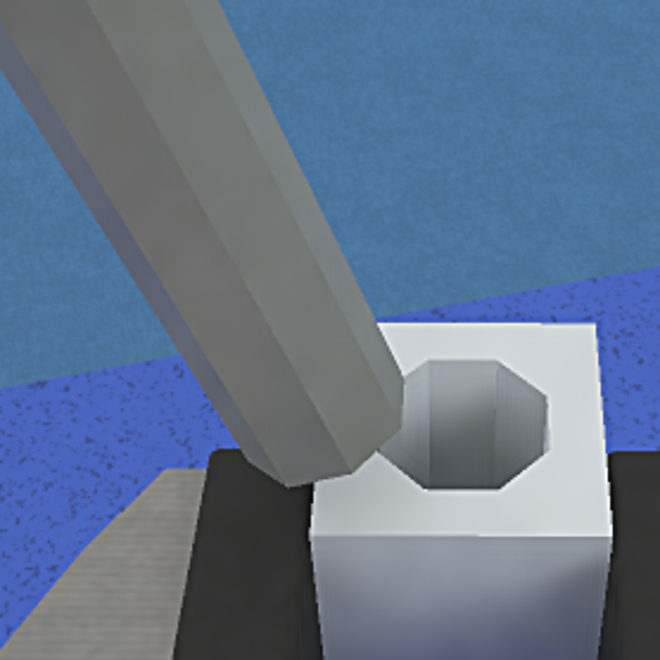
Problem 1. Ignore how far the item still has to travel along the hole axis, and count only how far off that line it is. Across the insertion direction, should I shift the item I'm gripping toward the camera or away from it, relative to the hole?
I should shift it away from the camera.

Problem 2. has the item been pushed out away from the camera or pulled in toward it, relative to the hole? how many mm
pulled in toward the camera, 3.6 mm

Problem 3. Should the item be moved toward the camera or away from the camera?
away from the camera

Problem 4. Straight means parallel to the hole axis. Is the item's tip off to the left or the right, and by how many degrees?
The right, 18°

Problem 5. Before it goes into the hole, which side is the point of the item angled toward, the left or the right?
It's angled toward the right.

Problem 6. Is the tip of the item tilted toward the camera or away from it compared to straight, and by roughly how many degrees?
Toward the camera, 4°

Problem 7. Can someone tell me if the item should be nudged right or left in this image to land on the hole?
It should be nudged right.

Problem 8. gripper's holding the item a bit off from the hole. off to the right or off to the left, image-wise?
to the left
